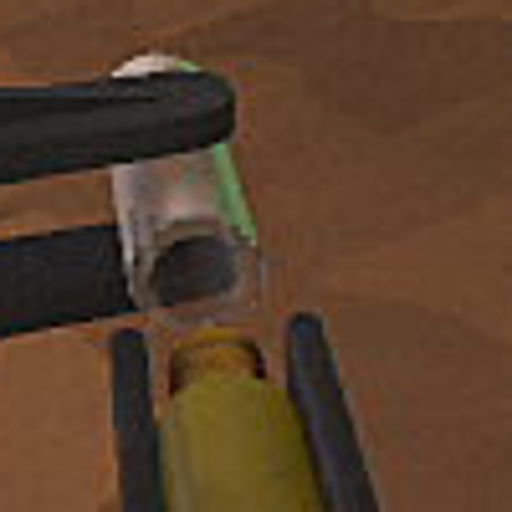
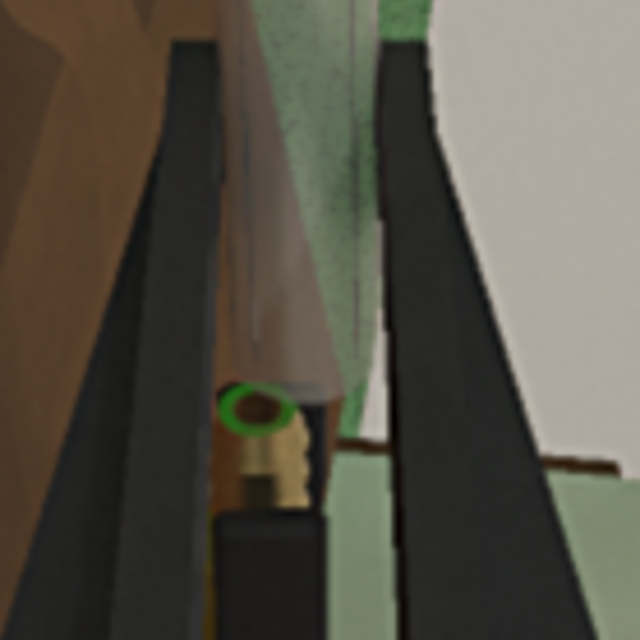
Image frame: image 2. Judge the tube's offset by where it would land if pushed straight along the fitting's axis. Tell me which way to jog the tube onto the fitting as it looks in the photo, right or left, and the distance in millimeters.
Left, 4.4 millimeters

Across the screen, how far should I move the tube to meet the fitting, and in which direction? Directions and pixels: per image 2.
4.4 mm to the left
